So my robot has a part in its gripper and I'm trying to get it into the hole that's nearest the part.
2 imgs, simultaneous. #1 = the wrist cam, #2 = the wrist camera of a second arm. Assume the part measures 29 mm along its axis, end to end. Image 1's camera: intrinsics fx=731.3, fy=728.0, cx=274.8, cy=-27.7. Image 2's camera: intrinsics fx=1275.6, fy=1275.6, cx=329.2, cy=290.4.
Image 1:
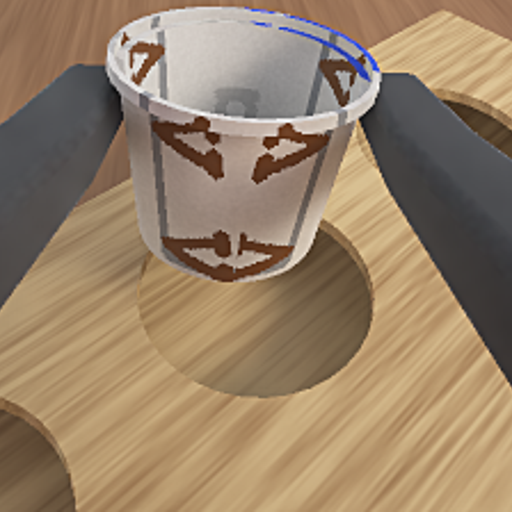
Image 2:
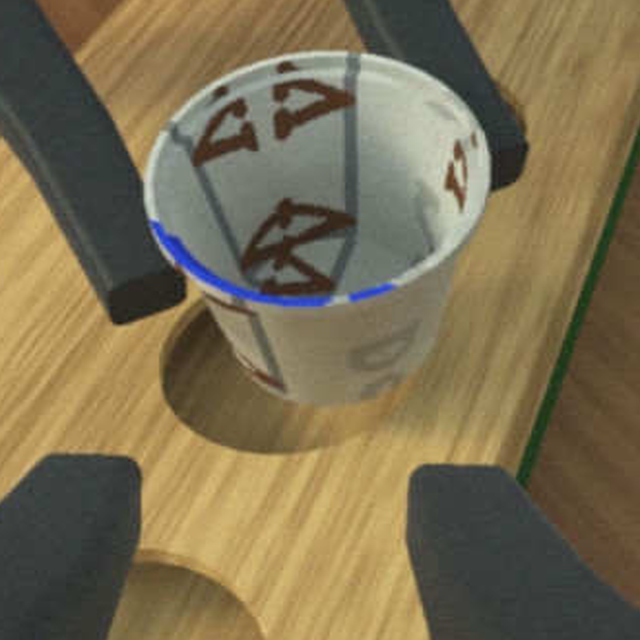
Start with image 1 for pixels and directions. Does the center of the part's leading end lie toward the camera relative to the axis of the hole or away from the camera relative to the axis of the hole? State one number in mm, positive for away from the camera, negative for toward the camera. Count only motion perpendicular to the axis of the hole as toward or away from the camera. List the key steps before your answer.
Image 1: leading end at (227, 220), hole at (256, 283)
Image 2: leading end at (334, 317), hole at (290, 350)
Let g be the gap along the axis, d the offset away from image 1's camera, and s the offset to the right in image 1
s ≈ -5.5 mm
In image 1 it looks 9.0 mm out along the axis: 0.64 g + 0.76 d + 0.03 s = 9.0
In image 2 it looks 3.3 mm out along the axis: 0.71 g - 0.68 d - 0.17 s = 3.3
Solving: g = 8.2 mm, d = 5.1 mm
Answer: 5.1
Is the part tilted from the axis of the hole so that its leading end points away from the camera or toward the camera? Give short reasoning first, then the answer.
If it were straight, the part would be seen about 44° from end-on
It's seen about 54° from end-on
Its back end leans 54 - 44 = 10° away from the camera, so its leading end points toward the camera
Answer: Toward
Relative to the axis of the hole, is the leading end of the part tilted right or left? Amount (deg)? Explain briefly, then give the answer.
Leading end at (227, 220)
20 mm back along its center line: (239, 110)
If it were straight, that would be at (233, 122)
The difference has a component of 4.7 px right
At about 6.6 px/mm, that's 4.7 / 6.6 = 0.7 mm
Its back end leans asin(0.7 / 20) = 2° that way, so its leading end points left
Answer: Left, 2 degrees
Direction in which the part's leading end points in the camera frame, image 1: [-0.11, 0.95, 0.30]
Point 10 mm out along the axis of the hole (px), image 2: (281, 299)
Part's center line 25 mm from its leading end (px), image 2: (318, 193)
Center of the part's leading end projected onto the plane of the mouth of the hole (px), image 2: (340, 360)
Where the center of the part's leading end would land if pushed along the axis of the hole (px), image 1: (225, 256)
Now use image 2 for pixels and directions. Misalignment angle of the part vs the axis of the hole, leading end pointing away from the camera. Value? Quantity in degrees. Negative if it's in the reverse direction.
10
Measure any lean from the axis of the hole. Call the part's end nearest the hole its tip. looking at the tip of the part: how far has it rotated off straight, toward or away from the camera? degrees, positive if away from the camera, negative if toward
+10°
